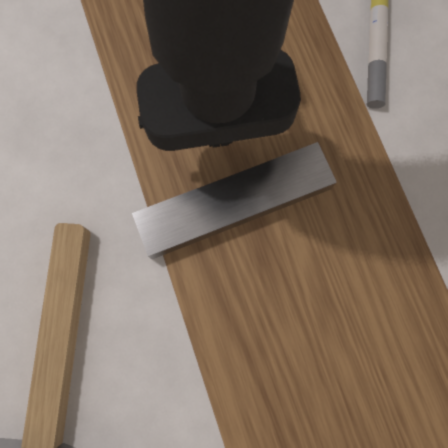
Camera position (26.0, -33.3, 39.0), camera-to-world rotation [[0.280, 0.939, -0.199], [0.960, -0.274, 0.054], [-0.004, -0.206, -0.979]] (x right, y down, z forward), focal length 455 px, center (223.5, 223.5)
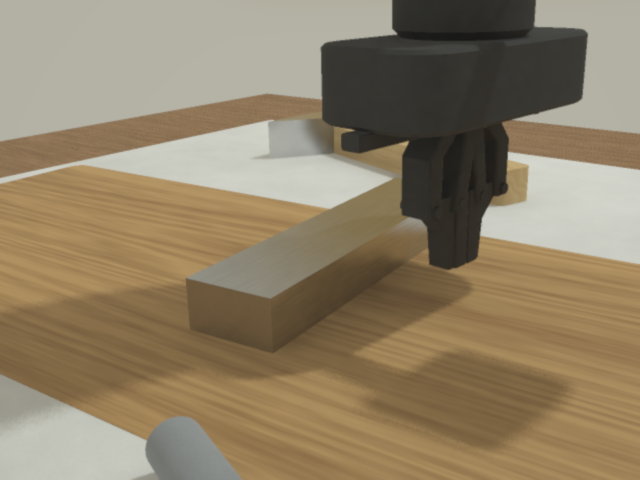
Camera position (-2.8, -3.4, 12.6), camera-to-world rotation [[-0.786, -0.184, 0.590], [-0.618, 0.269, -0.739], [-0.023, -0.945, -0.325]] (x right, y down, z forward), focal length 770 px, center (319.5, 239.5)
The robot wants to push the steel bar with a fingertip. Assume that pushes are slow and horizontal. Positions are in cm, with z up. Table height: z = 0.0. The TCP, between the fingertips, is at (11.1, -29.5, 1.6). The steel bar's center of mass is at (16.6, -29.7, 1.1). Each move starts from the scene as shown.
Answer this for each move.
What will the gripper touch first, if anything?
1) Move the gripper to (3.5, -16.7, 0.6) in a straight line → Nothing
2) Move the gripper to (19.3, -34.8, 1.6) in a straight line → The steel bar
